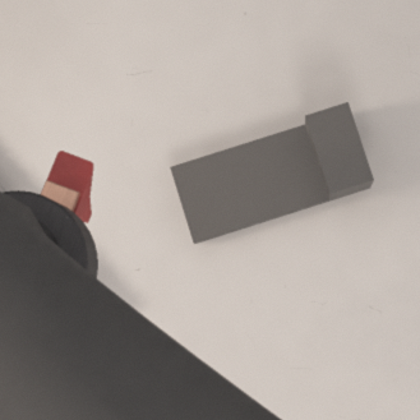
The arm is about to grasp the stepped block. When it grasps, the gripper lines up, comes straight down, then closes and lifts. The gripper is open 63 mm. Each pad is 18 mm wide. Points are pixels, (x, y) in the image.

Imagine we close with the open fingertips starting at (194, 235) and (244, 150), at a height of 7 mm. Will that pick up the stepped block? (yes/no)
no
